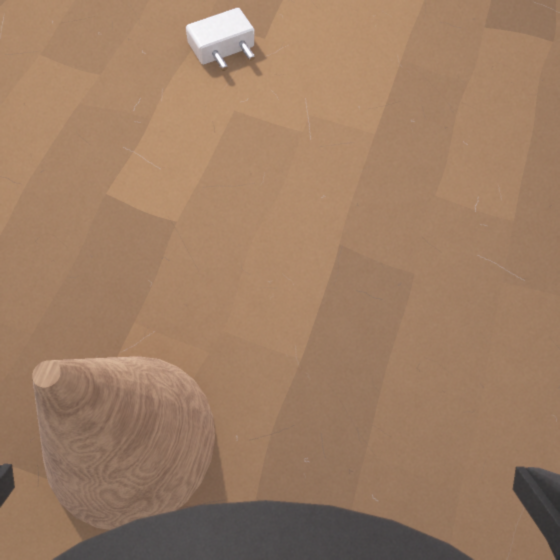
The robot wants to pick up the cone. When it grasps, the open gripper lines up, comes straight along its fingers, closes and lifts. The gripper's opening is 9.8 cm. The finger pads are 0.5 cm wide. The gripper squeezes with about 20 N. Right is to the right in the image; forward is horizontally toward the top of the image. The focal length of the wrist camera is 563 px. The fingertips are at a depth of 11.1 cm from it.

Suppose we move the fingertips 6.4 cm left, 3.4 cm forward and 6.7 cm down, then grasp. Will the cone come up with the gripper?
Yes.

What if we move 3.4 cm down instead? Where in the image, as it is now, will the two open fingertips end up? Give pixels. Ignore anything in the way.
(69, 489) and (459, 491)

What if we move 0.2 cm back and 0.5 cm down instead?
(21, 487) and (505, 489)

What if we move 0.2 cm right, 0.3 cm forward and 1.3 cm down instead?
(51, 469) and (498, 471)

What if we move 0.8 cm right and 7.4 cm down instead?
(135, 500) and (445, 501)
